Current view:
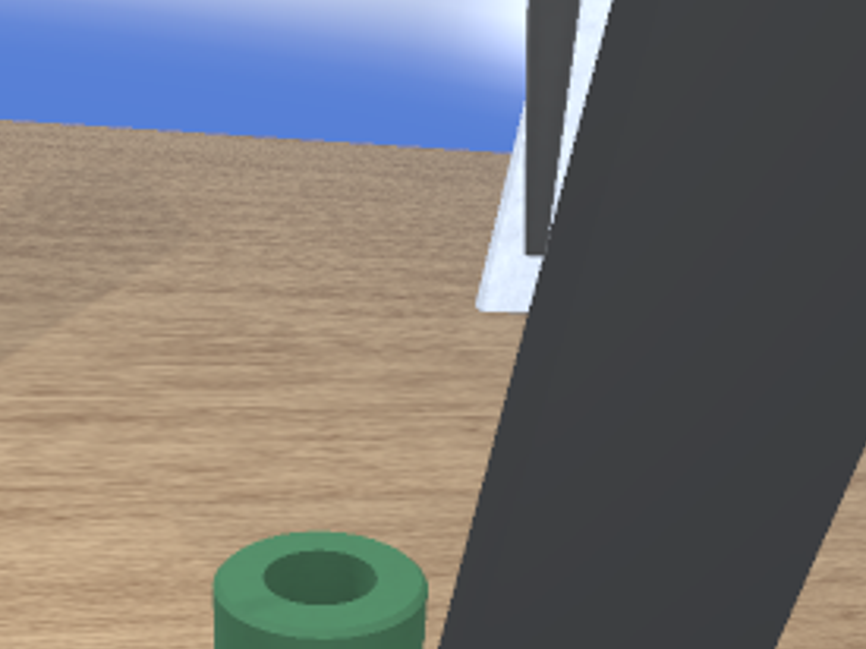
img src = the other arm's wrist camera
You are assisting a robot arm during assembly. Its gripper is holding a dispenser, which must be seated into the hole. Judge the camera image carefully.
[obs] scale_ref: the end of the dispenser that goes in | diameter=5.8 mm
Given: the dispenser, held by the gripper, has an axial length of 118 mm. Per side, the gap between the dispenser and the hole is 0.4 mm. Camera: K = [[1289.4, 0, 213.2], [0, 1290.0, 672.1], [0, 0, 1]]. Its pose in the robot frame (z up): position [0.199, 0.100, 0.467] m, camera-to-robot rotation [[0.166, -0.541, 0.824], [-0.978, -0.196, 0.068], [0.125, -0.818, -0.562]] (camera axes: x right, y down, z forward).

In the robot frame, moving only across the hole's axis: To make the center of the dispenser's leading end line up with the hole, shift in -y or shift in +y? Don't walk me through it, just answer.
+y

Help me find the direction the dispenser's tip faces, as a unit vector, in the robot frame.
[0.18, -0.19, -0.96]

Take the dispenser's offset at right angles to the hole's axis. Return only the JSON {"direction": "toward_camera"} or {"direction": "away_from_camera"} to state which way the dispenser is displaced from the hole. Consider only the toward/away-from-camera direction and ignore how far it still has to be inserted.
{"direction": "away_from_camera"}

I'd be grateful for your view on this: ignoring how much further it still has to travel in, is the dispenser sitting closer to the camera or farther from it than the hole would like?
farther

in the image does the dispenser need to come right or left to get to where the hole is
left

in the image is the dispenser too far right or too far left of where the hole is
too far right

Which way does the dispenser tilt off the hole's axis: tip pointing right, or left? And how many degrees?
3° right

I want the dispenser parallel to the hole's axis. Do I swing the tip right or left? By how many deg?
3° left

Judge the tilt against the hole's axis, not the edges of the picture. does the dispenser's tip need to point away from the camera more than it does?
no

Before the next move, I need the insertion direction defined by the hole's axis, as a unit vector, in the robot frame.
[0.00, -0.15, -0.99]

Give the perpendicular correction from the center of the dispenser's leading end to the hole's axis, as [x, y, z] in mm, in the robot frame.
[-2.8, 10.4, -1.6]
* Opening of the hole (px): (320, 576)
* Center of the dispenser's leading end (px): (535, 252)
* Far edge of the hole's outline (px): (325, 550)
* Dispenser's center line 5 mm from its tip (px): (542, 155)
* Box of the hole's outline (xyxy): [263, 550, 377, 605]
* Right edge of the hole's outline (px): (377, 580)
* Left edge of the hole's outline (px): (263, 573)
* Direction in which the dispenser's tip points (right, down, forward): [0.10, 0.73, 0.68]
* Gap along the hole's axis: 18.3 mm
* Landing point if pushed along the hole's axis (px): (500, 565)
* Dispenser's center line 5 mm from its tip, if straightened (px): (546, 149)
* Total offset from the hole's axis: 10.8 mm
